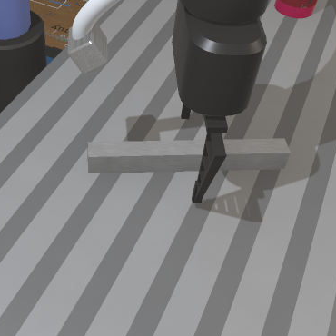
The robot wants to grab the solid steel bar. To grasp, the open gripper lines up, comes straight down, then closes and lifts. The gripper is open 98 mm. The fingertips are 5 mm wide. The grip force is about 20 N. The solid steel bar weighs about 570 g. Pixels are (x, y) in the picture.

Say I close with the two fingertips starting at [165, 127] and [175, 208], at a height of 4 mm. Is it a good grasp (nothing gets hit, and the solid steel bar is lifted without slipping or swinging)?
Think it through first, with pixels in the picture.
Way in: clear.
The fingers overlap it by 18 mm from their tips.
Width at the pads: 18 mm
Once gripped, the pads press on it about 5° from head-on.
Weight: about 570 g
Center of mass: [187, 155], 16 mm horizontally from the middle of where it's gripped
The pads can hold that.
Answer: Yes.
